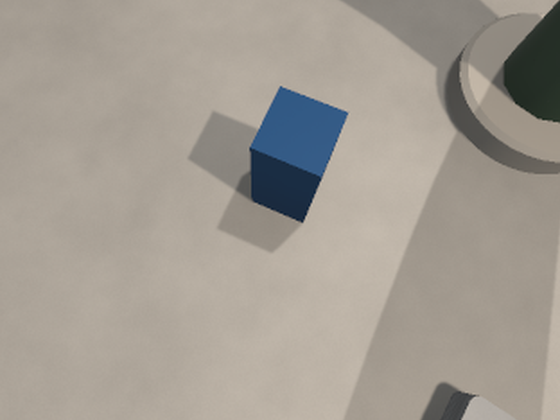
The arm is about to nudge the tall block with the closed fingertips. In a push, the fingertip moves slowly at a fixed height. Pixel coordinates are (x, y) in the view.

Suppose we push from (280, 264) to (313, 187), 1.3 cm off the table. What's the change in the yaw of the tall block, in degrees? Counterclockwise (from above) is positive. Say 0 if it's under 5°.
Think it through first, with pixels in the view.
In the view, it goes mostly up.
The center of mass is at (293, 163). Projected to the push's height, it's at (289, 179).
The push's line passes right of the center of mass.
Pushing up, right of the center of mass, turns it counterclockwise.
Answer: 50
